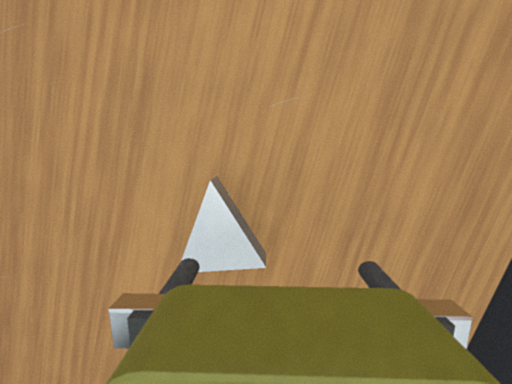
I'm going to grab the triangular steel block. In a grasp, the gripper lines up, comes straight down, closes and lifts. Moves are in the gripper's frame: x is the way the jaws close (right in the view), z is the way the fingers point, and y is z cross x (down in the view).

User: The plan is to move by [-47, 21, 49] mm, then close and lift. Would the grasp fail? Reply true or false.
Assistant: true
